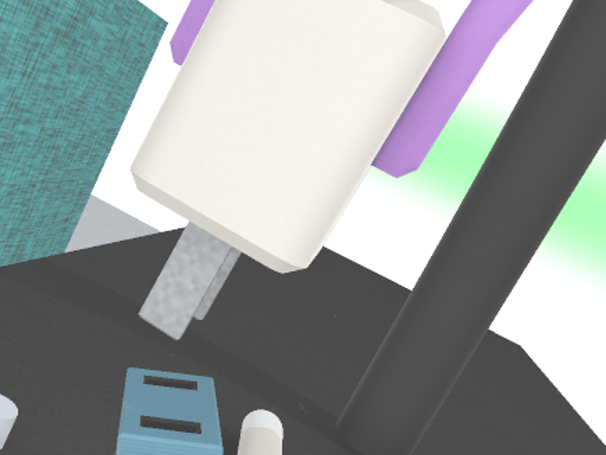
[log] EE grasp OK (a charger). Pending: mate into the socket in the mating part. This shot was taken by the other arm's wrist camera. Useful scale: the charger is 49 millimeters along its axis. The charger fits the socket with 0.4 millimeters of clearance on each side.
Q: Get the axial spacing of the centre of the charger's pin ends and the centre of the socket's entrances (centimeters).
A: 1.0

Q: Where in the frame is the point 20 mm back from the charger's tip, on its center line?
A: (241, 194)

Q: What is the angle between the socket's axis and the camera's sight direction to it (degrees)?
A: 64

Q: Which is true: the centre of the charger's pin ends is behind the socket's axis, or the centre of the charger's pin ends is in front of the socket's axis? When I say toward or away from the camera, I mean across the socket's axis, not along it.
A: behind

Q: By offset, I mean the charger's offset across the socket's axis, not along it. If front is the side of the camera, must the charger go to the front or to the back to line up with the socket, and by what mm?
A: To the front, 5 mm.

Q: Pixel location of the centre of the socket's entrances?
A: (170, 402)

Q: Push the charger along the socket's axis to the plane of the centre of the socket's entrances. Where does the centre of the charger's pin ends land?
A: (163, 385)

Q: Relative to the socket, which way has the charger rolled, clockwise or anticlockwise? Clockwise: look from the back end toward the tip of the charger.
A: clockwise

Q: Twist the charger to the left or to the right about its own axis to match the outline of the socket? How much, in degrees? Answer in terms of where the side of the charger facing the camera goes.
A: 18° right

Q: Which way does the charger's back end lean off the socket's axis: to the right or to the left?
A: right

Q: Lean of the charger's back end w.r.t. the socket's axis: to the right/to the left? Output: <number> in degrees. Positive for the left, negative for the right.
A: -21

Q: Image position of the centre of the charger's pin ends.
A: (171, 318)
